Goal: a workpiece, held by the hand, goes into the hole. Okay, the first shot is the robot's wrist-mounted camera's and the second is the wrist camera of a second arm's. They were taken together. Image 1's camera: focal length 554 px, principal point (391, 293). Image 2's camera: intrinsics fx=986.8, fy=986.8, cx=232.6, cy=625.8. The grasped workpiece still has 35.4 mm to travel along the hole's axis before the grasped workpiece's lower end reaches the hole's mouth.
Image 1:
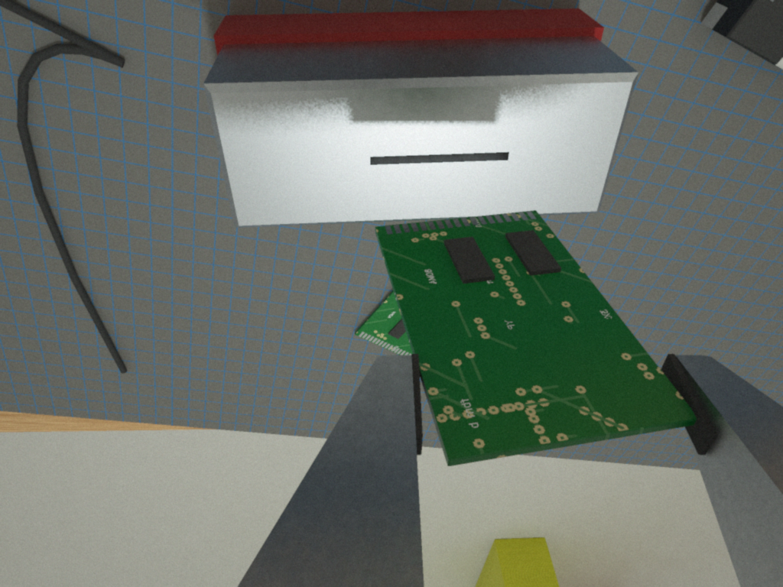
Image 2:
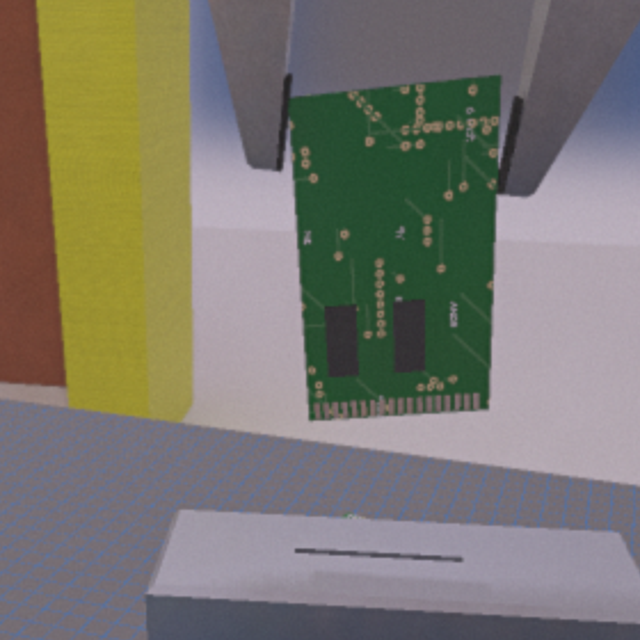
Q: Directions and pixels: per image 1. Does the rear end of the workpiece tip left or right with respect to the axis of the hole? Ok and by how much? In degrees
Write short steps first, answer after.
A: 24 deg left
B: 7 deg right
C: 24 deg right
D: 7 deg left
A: Tip at (456, 220)
50 mm back along its center line: (540, 375)
If it were straight, that would be at (506, 384)
The difference has a component of 35.7 px right
At about 6.16 px/mm, that's 35.7 / 6.16 = 5.8 mm
Its rear end leans asin(5.8 / 50) = 7° that way, so its tip points left
So: B
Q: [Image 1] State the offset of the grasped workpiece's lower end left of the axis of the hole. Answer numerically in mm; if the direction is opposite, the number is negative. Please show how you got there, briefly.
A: Tip at (456, 220), hole at (439, 158)
Gap along the axis ≈ 35.4 mm
Pushed straight in, it lands at (436, 152)
Its miss has a component of 1.9 px left
Scale that way ≈ 3.56 px/mm
Offset = 1.9 / 3.56 = 0.5 mm
So: 0.5
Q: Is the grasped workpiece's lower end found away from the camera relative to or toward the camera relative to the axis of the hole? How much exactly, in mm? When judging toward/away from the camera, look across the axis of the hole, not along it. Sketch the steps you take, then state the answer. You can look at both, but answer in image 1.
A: Image 1: tip at (456, 220), hole at (439, 158)
Image 2: tip at (397, 414), hole at (378, 555)
Let g be the gap along the axis, d the offset away from image 1's camera, and s the offset to the right in image 1
s ≈ -0.5 mm
In image 1 it looks 14.8 mm out along the axis: 0.47 g + 0.88 d = 14.8
In image 2 it looks 30.8 mm out along the axis: 0.89 g + 0.42 d - 0.17 s = 30.8
Solving: g = 35.5 mm, d = -2.2 mm
So: toward, 2.2 mm
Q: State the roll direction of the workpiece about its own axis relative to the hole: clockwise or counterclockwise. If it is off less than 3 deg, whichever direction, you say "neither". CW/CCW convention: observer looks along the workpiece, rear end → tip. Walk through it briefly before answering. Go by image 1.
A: Across its tip, its midline runs from (375, 229) to (534, 212)
Matched to the hole, that would run from (375, 229) to (534, 212)
So it's rolled about 0°
So: neither
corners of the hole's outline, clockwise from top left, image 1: (370, 156), (509, 151), (508, 160), (370, 165)
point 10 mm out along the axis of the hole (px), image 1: (445, 175)
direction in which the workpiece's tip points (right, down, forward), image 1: [-0.19, -0.61, 0.77]
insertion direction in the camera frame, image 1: [-0.07, -0.64, 0.76]
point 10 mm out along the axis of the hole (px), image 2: (382, 516)
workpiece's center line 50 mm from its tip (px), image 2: (394, 166)
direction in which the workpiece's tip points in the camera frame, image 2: [0.10, 0.84, 0.53]
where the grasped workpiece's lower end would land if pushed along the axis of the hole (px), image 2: (383, 558)
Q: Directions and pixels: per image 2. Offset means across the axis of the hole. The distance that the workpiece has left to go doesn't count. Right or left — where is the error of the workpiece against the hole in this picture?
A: Right
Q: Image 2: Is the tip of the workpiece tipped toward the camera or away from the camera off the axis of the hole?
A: away
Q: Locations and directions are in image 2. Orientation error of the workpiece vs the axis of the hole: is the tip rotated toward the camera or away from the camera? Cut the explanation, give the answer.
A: away
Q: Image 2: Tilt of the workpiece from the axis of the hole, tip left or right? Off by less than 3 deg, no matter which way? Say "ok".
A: right
